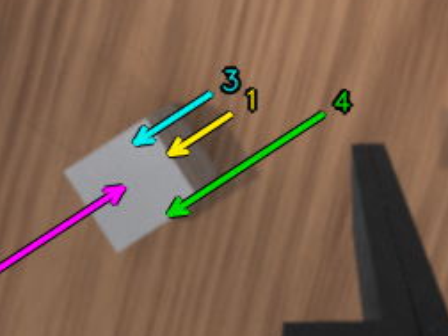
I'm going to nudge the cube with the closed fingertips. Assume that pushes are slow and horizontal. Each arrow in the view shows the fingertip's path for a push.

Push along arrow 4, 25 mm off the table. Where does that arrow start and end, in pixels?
From [322, 114] to [170, 213]

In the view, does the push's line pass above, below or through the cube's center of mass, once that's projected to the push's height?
Below it

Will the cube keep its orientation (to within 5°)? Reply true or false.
false
